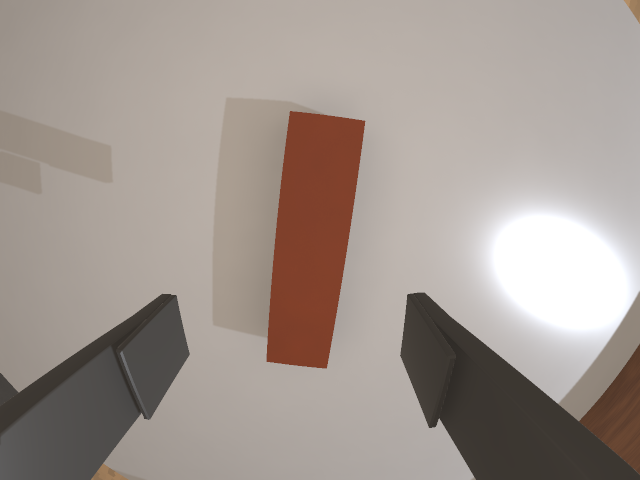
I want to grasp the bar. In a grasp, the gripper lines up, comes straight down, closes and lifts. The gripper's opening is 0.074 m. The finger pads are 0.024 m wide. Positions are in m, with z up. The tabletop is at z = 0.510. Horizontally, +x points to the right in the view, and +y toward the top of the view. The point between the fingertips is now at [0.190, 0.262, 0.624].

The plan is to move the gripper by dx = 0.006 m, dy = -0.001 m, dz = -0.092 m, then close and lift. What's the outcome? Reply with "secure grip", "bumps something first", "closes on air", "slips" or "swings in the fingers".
secure grip

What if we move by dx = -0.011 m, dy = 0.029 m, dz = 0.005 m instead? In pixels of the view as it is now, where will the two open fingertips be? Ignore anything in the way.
[134, 248] and [380, 244]

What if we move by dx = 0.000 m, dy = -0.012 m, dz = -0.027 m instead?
[212, 320] and [384, 319]

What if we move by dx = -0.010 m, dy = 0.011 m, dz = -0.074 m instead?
[217, 241] and [350, 239]

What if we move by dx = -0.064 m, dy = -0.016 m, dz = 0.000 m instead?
[72, 340] and [217, 363]
